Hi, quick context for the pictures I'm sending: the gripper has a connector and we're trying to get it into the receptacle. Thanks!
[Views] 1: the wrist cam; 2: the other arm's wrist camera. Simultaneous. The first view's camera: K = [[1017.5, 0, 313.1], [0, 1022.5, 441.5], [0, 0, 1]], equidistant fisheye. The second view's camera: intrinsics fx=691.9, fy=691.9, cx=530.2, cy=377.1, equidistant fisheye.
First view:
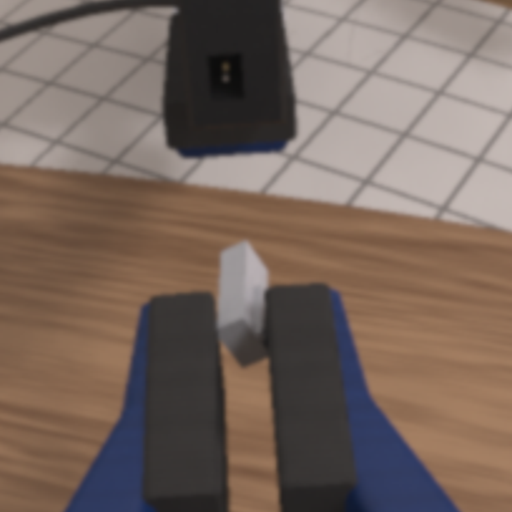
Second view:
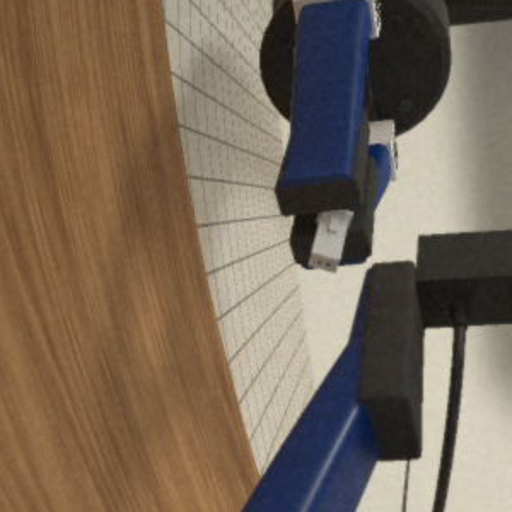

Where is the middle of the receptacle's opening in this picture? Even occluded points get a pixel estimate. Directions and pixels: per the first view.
(225, 77)

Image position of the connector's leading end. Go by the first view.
(244, 260)

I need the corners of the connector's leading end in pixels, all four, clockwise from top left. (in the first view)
(221, 250), (246, 239), (267, 270), (243, 280)

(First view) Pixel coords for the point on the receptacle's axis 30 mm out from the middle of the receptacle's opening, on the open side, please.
(229, 189)

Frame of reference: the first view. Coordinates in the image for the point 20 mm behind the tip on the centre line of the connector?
(242, 343)

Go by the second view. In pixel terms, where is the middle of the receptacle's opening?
(459, 258)

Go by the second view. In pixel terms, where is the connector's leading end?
(323, 263)

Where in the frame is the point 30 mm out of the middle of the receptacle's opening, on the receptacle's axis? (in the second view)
(459, 185)

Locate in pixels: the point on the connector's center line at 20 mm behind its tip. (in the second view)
(335, 215)

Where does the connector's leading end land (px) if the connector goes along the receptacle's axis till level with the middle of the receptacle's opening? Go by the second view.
(323, 266)

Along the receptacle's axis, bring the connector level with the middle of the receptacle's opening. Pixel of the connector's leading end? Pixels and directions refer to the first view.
(244, 256)

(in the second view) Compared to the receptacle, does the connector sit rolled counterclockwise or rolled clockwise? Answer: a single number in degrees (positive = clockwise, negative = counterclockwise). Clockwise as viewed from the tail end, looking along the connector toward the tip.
-26

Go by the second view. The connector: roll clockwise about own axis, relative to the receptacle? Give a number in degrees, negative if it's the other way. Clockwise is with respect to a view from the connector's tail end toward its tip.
-26

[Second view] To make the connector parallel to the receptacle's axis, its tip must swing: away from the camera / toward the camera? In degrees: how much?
away, 3 deg

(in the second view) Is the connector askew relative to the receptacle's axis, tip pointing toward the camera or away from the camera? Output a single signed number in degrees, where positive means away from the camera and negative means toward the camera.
-3

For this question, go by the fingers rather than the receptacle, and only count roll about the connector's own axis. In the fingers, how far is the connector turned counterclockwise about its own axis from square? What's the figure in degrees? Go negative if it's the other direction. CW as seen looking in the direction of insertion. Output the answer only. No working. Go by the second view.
26
